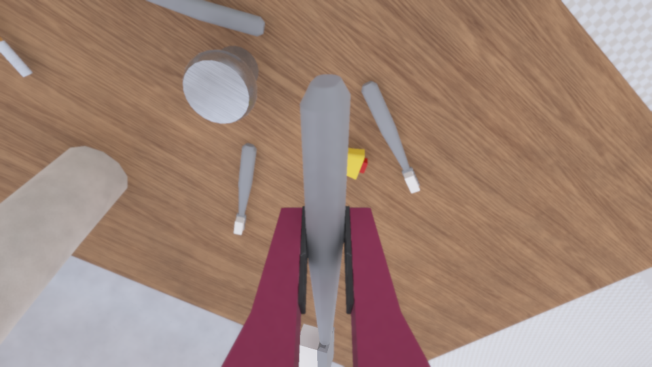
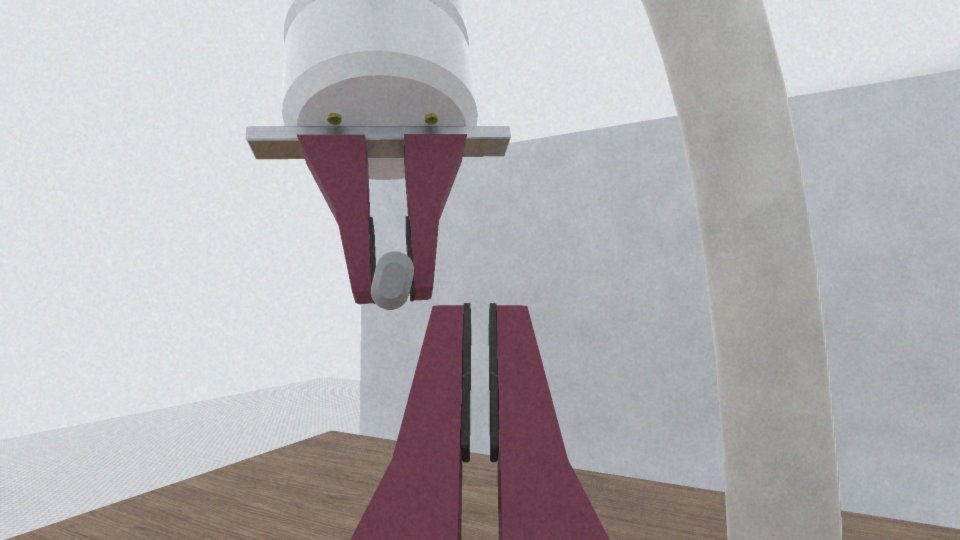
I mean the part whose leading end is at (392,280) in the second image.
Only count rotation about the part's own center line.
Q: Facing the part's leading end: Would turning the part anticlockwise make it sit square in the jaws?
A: yes
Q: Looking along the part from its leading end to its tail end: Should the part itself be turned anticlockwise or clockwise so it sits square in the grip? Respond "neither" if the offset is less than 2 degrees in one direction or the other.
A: anticlockwise
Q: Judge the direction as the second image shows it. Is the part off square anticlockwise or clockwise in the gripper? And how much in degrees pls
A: clockwise, 16 degrees
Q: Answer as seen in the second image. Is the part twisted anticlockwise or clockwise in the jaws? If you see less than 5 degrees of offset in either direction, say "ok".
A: clockwise
